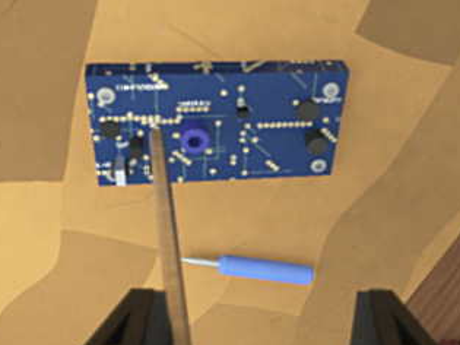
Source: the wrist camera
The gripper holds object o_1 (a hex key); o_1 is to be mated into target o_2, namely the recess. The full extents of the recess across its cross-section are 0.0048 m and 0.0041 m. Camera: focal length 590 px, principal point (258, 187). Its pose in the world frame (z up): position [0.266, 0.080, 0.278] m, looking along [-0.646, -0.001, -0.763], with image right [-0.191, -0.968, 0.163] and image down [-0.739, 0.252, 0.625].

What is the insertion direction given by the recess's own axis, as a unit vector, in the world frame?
[0.00, 0.00, -1.00]
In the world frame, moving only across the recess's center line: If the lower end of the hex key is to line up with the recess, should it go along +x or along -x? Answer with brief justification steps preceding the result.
Move right ≈ 10.5 mm, along [-0.20, -0.98, 0.00]
Move farther from the camera ≈ 11.4 mm, along [-0.98, 0.20, 0.00]
x: 10.5 × -0.2 + 11.4 × -0.98 = -13.3 mm
=> -x
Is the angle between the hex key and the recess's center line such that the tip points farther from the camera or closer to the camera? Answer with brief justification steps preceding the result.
If it were straight, the hex key would be seen about 34° from end-on
It's seen about 35° from end-on
Its back end leans 35 - 34 = 1° farther from the camera, so its tip points closer to the camera
=> closer
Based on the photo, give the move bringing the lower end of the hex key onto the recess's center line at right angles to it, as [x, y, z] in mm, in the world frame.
[-13.3, -8.0, 0.0]
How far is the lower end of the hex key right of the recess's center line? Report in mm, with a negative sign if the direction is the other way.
-10.5
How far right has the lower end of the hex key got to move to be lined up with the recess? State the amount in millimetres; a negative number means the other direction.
10.5
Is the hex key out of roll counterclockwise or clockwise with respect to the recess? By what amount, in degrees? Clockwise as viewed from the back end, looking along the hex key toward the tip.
Can't tell exactly from this view: somewhere between 8° clockwise and 21° counterclockwise. A closer look or another angle would help.
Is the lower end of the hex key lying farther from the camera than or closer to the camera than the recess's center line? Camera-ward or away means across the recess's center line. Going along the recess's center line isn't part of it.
closer
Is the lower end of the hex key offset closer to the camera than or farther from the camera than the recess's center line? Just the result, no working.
closer
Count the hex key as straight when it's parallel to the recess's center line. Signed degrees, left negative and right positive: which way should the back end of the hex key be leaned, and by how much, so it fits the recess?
-2°
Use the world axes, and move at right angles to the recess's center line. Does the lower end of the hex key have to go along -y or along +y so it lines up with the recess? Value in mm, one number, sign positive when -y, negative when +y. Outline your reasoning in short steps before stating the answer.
Move right ≈ 10.5 mm, along [-0.20, -0.98, 0.00]
Move farther from the camera ≈ 11.4 mm, along [-0.98, 0.20, 0.00]
y: 10.5 × -0.98 + 11.4 × 0.2 = -8.0 mm
=> 8.0
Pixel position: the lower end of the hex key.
(156, 133)
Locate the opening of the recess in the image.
(195, 142)
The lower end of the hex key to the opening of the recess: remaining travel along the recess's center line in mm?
10.7 mm
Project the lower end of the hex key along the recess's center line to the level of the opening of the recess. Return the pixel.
(155, 112)
